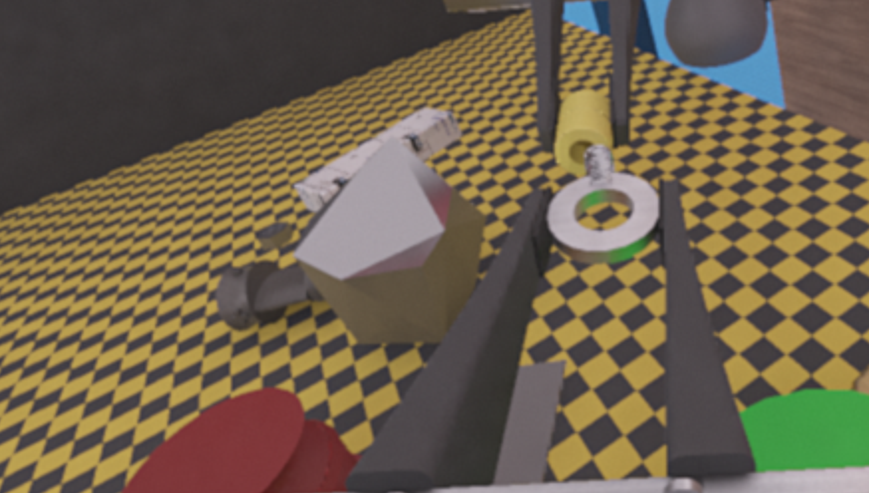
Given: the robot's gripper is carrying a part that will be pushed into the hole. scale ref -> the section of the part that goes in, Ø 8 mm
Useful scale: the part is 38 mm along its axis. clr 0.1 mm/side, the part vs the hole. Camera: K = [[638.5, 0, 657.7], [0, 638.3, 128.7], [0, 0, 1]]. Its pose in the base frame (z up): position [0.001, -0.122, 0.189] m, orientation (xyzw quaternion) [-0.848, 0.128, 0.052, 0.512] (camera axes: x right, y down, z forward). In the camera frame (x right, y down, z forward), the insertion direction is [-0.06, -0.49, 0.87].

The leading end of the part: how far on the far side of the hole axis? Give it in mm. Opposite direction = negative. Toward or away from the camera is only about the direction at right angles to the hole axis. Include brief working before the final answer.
Leading end at (598, 156), hole at (583, 152)
Gap along the axis ≈ 4.8 mm
Pushed straight in, it lands at (598, 147)
Its miss has a component of 6.3 px toward the camera
Scale that way ≈ 3.04 px/mm
Offset = 6.3 / 3.04 = 2.1 mm
Answer: -2.1
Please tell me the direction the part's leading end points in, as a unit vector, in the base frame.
[0.06, 0.99, 0.15]
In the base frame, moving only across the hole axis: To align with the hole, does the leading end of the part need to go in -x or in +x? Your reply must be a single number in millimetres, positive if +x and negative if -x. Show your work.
Move right ≈ -4.3 mm, along [0.94, -0.10, -0.32]
Move away from the camera ≈ 2.1 mm, along [-0.31, 0.06, -0.95]
x: -4.3 × 0.94 + 2.1 × -0.31 = -4.7 mm
Answer: -4.7
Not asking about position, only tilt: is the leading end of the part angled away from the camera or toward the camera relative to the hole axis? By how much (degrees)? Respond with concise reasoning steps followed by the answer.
If it were straight, the part would be seen about 32° from end-on
It's seen about 38° from end-on
Its tail end leans 38 - 32 = 6° away from the camera, so its leading end points toward the camera
Answer: Toward, 6°
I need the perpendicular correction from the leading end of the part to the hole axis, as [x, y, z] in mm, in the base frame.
[-4.7, 0.5, -0.6]
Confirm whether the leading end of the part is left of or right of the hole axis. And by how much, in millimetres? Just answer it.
Right, 4.3 mm
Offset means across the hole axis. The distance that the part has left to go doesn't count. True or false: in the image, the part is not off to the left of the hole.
True
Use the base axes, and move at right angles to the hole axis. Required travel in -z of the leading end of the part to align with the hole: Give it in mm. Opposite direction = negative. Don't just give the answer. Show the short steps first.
Move right ≈ -4.3 mm, along [0.94, -0.10, -0.32]
Move away from the camera ≈ 2.1 mm, along [-0.31, 0.06, -0.95]
z: -4.3 × -0.32 + 2.1 × -0.95 = -0.6 mm
Answer: 0.6
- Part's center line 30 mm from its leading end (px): (606, 233)
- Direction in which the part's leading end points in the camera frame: [-0.14, -0.58, 0.81]
